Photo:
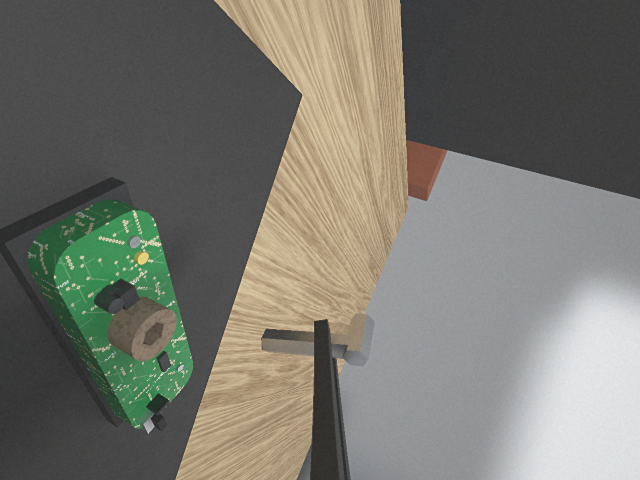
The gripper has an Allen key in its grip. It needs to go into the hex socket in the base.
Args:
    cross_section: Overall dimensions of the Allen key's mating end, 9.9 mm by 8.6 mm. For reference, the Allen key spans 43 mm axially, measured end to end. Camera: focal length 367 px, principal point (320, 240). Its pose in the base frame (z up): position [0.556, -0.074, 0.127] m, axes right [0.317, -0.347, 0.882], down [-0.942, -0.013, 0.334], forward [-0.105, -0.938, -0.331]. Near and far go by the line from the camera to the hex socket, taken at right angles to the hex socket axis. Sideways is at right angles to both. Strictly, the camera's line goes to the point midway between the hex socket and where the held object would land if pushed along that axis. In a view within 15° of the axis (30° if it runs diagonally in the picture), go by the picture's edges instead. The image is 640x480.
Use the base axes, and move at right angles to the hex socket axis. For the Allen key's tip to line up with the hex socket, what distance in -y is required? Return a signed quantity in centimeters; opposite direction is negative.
-1.97

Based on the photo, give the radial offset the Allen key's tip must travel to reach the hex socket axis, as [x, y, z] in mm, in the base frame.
[-9.7, 19.7, 0.0]

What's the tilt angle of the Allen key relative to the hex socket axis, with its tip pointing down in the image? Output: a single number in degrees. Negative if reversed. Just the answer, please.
+19

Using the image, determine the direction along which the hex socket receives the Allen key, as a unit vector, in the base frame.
[0.00, 0.00, -1.00]

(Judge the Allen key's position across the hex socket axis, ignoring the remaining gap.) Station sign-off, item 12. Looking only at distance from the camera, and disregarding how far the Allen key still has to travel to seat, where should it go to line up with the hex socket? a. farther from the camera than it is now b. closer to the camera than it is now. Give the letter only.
b

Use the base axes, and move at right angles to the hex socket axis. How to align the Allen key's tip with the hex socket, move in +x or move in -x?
-x

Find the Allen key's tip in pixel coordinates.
(265, 340)

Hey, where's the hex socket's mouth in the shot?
(155, 334)

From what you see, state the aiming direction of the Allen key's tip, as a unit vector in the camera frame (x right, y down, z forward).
[-0.95, 0.01, 0.30]

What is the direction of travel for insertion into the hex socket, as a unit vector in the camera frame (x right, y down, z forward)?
[-0.88, -0.33, 0.33]

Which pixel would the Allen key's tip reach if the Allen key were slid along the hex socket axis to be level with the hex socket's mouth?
(195, 304)

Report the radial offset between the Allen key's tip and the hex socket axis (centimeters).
2.19
